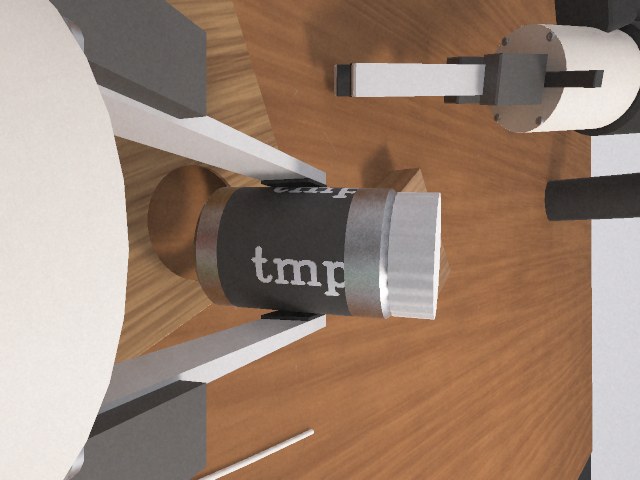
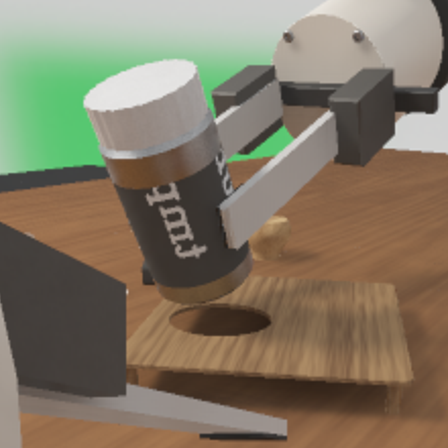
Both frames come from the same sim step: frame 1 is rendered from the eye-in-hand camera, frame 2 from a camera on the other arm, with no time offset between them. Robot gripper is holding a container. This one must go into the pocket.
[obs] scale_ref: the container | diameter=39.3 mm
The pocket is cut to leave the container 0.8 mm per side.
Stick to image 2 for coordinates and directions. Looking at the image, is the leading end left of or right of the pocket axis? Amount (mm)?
5.3 mm left
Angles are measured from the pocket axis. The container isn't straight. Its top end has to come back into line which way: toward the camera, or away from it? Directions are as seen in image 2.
away
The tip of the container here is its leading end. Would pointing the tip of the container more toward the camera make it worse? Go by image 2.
No
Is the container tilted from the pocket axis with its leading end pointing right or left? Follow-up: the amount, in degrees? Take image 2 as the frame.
15.4 degrees right
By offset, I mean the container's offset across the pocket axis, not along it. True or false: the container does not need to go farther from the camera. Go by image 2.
True
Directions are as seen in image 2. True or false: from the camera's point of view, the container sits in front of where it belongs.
False
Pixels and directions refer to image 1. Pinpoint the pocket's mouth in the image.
(199, 222)
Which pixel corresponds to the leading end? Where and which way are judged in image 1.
(221, 246)
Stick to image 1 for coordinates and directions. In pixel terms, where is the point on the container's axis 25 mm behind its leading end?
(292, 249)
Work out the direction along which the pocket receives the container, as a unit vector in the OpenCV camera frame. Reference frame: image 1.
[-0.79, 0.00, 0.62]
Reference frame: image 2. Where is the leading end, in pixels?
(206, 277)
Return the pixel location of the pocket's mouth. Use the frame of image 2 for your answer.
(220, 318)
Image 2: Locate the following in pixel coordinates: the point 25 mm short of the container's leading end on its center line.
(186, 218)
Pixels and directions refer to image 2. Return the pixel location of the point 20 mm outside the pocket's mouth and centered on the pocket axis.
(219, 267)
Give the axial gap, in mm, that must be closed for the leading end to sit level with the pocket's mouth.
14.7 mm
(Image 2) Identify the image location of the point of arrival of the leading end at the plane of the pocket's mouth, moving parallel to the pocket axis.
(207, 313)
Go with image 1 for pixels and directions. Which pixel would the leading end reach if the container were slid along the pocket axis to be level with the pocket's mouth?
(194, 246)
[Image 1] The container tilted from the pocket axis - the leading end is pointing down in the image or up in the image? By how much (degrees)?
3.6 degrees up
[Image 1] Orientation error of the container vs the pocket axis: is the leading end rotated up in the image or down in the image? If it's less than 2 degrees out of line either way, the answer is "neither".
up
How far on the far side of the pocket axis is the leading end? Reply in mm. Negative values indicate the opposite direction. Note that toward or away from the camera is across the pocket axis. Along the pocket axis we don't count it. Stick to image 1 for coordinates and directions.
-2.7
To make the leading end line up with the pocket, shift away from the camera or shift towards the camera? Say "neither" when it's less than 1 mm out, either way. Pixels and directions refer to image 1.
away
